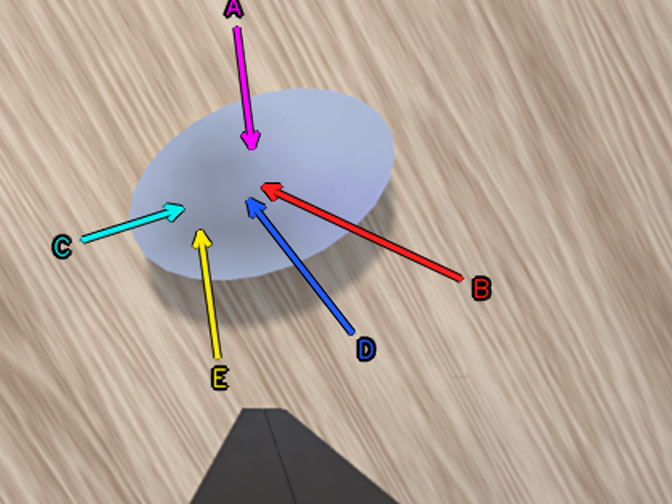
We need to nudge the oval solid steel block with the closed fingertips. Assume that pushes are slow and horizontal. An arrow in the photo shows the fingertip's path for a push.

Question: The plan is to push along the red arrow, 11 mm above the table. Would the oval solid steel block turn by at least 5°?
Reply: No
